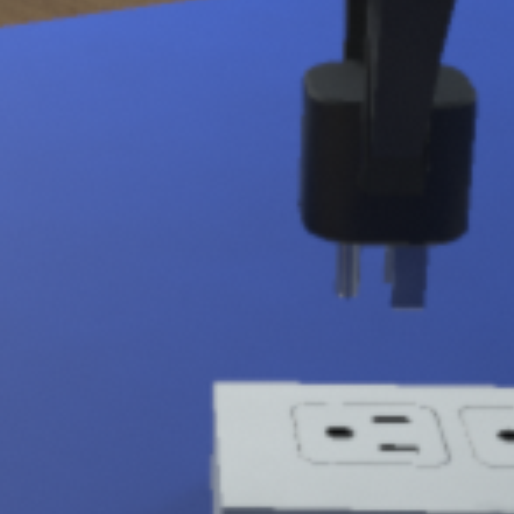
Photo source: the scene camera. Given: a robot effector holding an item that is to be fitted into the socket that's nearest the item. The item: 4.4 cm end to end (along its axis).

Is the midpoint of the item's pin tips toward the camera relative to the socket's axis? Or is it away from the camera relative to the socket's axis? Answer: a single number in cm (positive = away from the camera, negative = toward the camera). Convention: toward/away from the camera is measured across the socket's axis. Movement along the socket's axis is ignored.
-0.05
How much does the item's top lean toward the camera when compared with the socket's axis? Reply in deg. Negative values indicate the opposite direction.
0
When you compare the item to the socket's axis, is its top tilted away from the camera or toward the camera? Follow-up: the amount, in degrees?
0°
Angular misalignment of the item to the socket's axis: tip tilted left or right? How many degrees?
0°
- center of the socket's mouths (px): (369, 433)
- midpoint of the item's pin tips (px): (376, 294)
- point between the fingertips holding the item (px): (380, 158)
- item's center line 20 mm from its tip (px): (382, 199)
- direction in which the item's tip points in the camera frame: [0.01, 0.94, 0.34]
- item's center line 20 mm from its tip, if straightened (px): (382, 198)
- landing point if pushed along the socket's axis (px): (368, 434)
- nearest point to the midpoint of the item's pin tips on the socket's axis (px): (377, 294)
